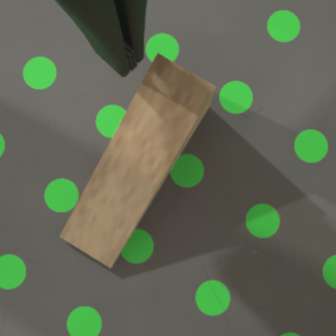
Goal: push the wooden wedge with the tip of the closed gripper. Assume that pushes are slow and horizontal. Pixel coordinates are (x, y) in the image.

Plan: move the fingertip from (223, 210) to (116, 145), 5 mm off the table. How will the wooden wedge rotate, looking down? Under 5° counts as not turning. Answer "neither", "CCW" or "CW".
CW
